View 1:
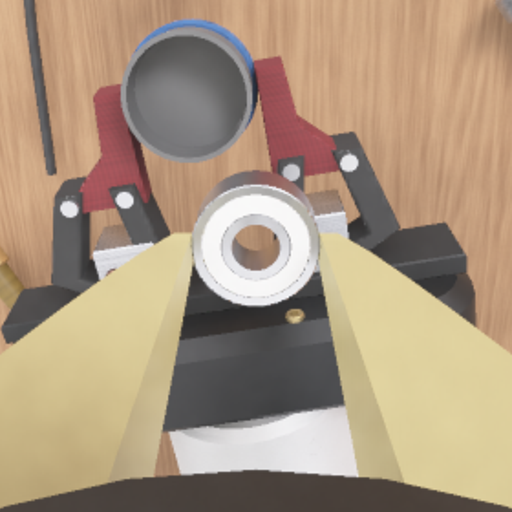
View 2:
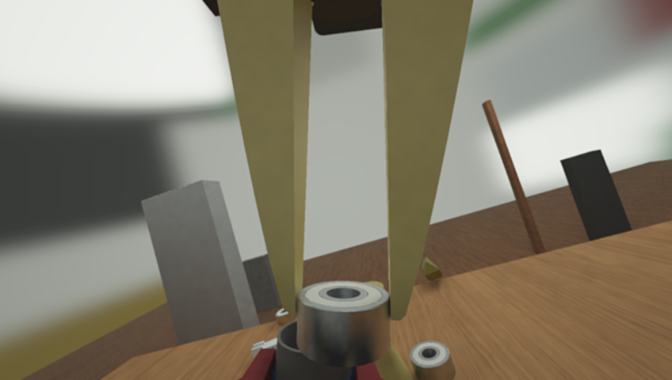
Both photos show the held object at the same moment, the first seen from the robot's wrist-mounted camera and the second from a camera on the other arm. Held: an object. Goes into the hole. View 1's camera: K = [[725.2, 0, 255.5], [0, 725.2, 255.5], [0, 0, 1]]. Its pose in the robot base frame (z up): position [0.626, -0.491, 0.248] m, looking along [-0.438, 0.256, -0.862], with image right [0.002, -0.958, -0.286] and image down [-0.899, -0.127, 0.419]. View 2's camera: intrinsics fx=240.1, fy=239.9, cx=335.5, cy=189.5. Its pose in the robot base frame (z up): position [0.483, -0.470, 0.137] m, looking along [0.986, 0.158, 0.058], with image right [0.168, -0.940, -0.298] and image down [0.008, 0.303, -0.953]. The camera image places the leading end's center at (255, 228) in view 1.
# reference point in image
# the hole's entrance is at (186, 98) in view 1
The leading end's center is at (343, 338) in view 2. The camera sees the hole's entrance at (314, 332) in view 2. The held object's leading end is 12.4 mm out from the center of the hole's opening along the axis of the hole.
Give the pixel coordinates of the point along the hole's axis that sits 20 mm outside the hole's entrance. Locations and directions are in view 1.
(178, 111)
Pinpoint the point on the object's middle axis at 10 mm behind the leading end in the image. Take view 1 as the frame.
(255, 242)
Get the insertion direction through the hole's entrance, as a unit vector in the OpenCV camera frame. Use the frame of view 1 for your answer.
[0.00, -0.35, 0.94]
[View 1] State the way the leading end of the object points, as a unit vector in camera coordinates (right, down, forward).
[0.00, -0.35, 0.94]
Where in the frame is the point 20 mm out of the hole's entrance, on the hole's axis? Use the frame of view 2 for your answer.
(314, 284)
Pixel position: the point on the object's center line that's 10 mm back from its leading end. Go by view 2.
(343, 304)
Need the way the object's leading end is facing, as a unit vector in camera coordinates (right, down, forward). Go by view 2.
[0.00, 0.99, -0.11]
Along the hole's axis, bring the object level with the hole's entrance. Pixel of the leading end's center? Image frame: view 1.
(255, 213)
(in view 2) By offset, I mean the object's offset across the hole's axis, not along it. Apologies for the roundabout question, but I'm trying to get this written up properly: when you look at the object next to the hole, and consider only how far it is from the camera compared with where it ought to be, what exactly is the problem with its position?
It's too close to the camera
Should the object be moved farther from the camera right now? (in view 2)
Yes
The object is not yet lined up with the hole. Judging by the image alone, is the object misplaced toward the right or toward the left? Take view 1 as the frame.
Toward the right
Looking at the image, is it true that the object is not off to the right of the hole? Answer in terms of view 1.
No
